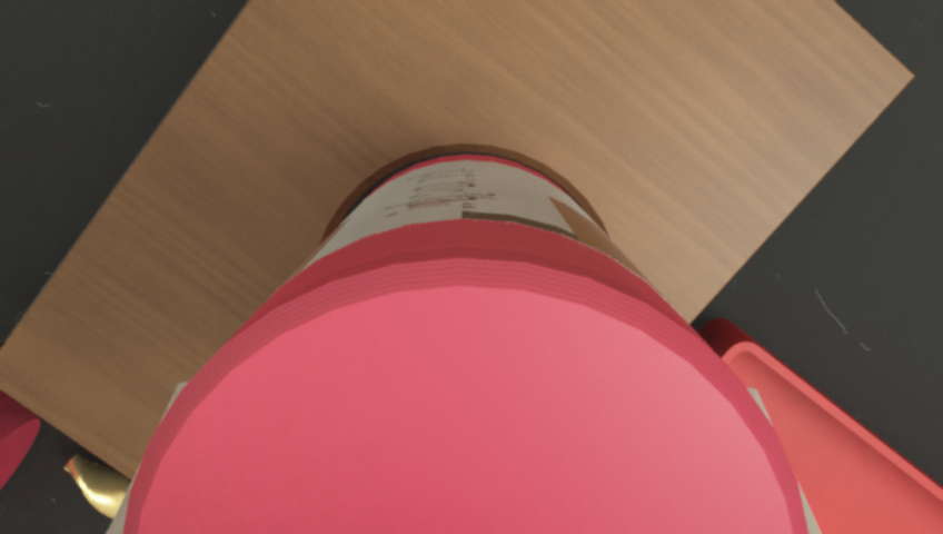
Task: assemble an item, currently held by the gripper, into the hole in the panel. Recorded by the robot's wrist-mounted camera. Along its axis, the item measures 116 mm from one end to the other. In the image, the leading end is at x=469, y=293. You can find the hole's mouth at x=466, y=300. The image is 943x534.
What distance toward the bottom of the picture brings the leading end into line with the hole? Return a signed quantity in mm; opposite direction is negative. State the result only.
2
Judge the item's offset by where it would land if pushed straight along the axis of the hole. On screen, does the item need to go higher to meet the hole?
No
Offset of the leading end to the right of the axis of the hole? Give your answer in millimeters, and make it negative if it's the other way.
1
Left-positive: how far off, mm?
-1 mm
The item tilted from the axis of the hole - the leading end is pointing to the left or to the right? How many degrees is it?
0°
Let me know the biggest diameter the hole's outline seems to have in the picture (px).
294
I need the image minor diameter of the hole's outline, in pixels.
282
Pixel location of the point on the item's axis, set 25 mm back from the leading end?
x=468, y=323
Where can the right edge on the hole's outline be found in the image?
x=612, y=300
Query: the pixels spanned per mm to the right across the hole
4.2
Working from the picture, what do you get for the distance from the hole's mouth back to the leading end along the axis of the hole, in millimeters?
0
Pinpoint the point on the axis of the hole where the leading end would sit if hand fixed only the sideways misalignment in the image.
x=466, y=300
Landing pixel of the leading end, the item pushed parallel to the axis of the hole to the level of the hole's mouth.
x=469, y=293
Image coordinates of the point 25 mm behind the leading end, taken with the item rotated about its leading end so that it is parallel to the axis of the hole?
x=468, y=323
